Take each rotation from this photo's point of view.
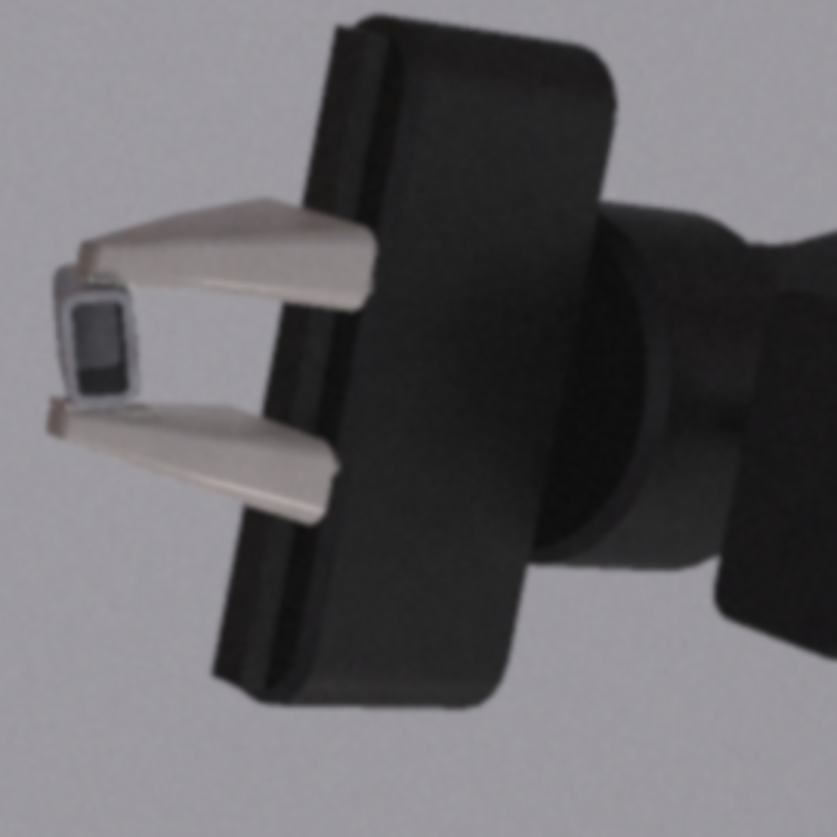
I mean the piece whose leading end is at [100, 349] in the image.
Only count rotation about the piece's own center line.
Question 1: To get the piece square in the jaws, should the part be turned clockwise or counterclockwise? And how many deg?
15.1 deg clockwise
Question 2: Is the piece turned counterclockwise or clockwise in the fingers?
Counterclockwise
